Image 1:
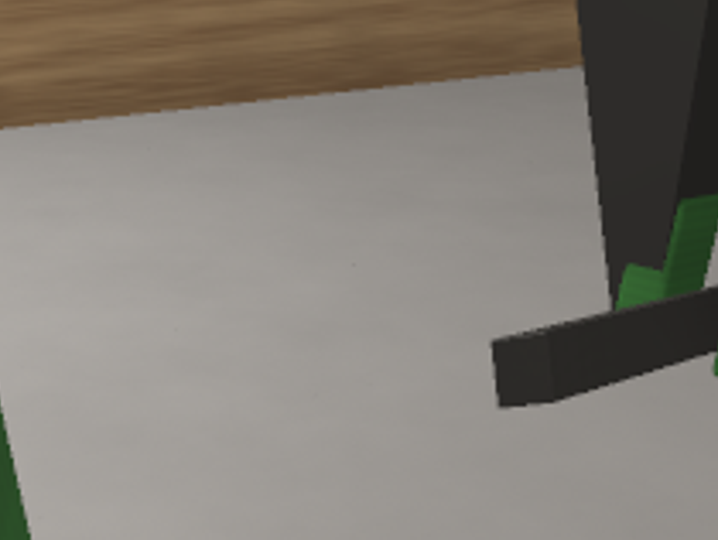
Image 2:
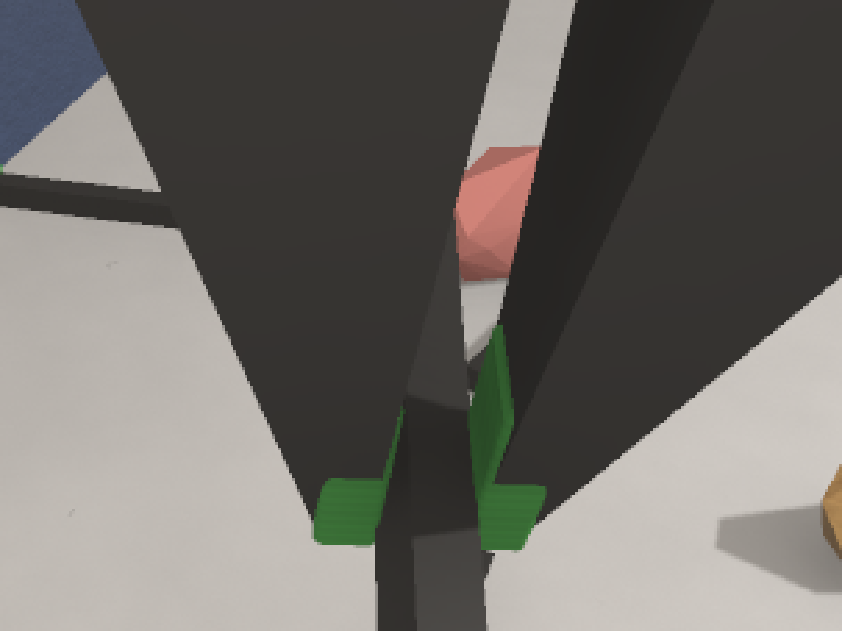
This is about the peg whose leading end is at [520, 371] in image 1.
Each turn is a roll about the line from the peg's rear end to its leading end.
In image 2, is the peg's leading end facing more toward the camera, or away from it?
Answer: Away
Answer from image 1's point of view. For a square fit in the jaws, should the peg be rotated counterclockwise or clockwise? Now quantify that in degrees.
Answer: Clockwise, 20°
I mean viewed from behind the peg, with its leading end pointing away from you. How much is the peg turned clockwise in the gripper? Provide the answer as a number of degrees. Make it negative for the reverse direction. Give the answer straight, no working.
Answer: 20
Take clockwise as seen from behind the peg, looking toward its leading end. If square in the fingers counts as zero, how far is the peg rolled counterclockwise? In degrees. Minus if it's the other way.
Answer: -20
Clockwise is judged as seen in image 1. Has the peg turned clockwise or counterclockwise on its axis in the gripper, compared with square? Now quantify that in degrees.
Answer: Counterclockwise, 20°
